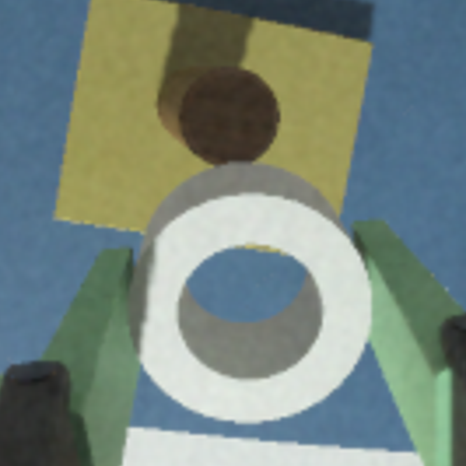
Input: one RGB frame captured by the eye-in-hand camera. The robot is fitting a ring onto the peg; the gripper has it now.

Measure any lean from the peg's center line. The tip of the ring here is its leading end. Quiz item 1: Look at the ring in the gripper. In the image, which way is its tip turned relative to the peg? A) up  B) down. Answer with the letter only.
A
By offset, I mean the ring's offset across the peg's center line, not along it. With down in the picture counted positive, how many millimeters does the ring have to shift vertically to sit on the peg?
-23.3 mm
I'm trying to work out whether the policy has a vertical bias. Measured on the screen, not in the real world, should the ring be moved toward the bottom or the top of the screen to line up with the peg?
Top
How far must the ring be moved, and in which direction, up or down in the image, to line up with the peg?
23.3 mm up
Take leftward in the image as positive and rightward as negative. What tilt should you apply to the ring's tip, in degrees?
8°
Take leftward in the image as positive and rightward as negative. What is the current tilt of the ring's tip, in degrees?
-8°
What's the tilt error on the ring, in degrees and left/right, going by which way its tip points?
8° right
